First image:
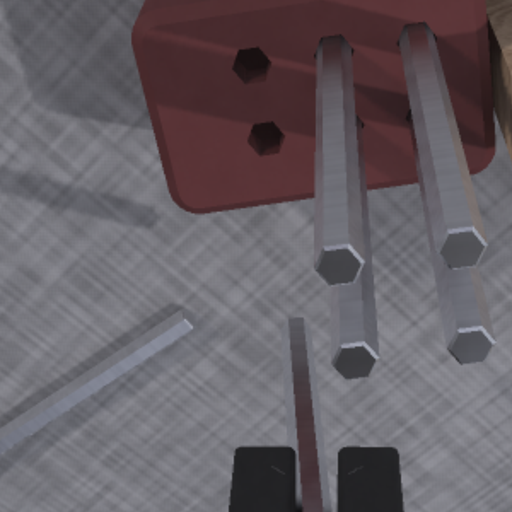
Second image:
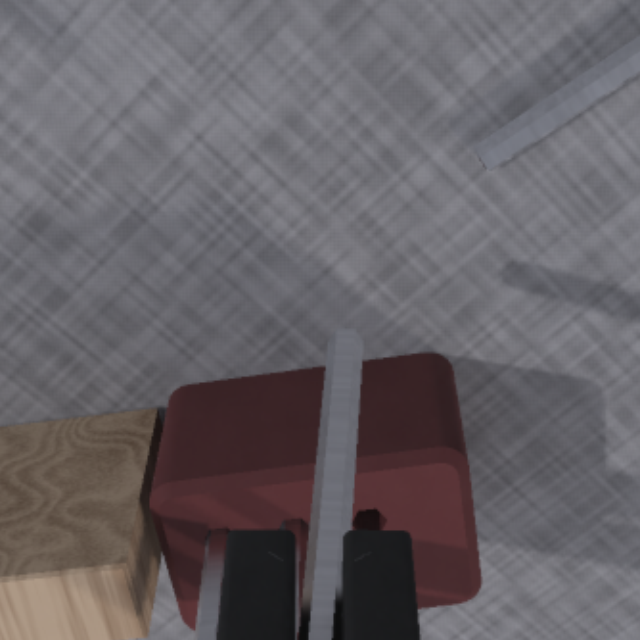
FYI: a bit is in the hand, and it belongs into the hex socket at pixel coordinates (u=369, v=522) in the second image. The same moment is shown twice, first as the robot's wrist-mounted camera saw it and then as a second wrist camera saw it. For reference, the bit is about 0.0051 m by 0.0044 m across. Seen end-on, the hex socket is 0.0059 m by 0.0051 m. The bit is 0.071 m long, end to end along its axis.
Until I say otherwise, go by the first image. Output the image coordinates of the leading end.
[295, 329]
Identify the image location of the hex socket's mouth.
[266, 139]
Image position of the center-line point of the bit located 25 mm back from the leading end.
[302, 401]
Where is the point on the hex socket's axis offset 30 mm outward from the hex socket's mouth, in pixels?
[256, 227]
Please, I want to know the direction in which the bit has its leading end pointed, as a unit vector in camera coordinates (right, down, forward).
[-0.07, -0.49, 0.87]
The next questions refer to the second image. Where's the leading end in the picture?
[345, 339]
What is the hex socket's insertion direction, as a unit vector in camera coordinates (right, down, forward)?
[-0.01, -0.57, 0.82]
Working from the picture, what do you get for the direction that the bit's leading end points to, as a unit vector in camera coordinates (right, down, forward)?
[0.05, -0.65, 0.76]
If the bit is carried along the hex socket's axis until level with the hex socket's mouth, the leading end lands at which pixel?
[345, 338]
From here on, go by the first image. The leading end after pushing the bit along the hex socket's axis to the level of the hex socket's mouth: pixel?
[295, 327]
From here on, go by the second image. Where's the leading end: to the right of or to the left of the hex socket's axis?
left
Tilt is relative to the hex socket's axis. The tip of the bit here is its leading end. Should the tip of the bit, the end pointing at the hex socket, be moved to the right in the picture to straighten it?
No
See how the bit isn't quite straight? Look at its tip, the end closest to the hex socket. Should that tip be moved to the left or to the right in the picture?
Left
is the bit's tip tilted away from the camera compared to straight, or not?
no
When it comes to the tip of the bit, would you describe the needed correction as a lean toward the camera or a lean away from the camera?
Away
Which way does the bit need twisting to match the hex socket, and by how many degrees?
Counterclockwise, 9°
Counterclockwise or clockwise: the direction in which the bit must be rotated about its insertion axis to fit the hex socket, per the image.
counterclockwise
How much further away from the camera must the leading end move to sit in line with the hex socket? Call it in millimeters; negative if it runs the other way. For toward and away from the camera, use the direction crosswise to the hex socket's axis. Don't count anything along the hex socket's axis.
33
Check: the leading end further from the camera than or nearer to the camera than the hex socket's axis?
nearer
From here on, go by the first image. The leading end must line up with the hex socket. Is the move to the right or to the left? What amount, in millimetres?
7 mm left
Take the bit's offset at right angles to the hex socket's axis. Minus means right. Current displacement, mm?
-7 mm
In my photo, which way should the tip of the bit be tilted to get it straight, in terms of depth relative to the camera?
Toward the camera
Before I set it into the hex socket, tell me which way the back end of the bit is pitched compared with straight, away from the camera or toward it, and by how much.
Toward the camera by 6°
